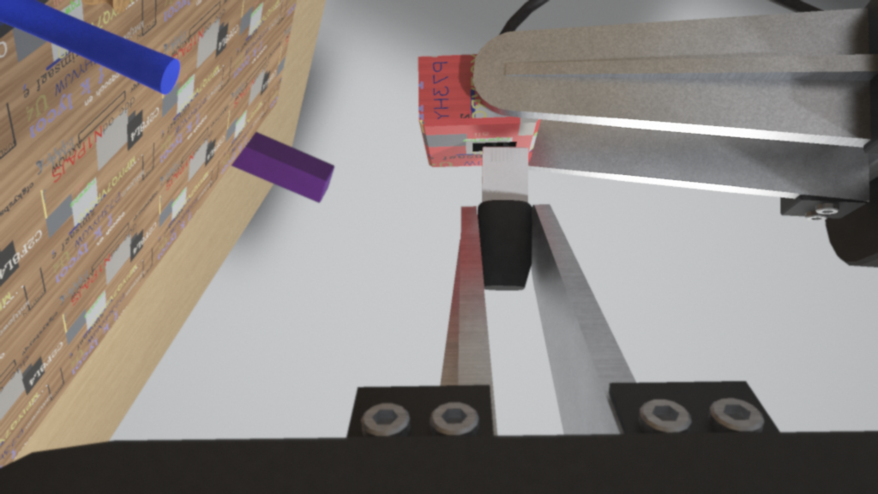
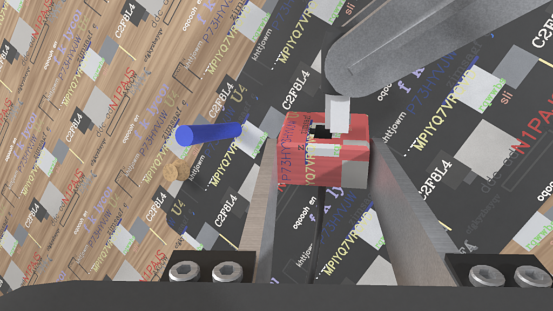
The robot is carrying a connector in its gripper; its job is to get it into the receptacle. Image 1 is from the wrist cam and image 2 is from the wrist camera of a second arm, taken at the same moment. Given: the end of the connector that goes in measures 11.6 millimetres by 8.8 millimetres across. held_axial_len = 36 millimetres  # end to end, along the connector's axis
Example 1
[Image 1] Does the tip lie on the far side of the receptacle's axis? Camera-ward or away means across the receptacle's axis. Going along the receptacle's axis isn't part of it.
No
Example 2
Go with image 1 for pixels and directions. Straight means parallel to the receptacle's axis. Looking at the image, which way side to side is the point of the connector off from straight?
Right
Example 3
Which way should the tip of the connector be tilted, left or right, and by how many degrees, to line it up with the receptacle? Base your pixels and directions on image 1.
Left, 2 degrees
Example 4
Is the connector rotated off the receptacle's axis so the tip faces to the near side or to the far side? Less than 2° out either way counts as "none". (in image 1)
none
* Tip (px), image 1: [504, 150]
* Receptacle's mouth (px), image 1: [494, 146]
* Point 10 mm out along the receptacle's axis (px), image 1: [495, 181]
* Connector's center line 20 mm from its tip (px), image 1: [504, 225]
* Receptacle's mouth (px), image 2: [323, 131]
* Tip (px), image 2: [339, 127]
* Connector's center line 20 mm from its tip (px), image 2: [341, 76]
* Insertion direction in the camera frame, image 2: [0.04, 0.86, 0.51]
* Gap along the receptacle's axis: 3.6 mm
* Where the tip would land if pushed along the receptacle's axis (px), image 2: [339, 135]
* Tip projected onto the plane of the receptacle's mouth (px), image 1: [504, 138]
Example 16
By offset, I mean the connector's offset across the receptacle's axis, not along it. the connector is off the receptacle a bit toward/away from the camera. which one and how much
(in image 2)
toward, 2.7 mm
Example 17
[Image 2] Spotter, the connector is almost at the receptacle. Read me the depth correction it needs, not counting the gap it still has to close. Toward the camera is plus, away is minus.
-2.7 mm
